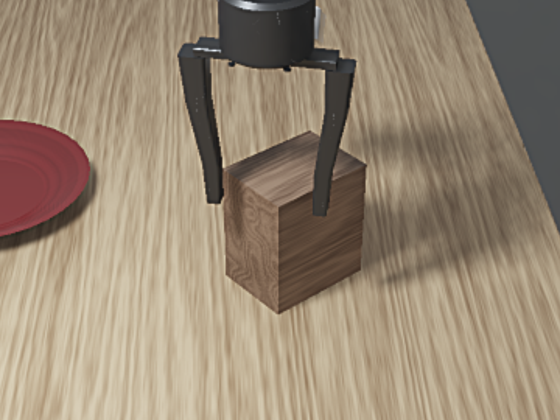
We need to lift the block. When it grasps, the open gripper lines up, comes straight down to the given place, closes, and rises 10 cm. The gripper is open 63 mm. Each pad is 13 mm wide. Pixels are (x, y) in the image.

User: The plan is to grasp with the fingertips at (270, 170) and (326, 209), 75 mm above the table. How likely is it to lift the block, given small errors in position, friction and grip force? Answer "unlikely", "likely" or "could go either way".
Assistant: could go either way
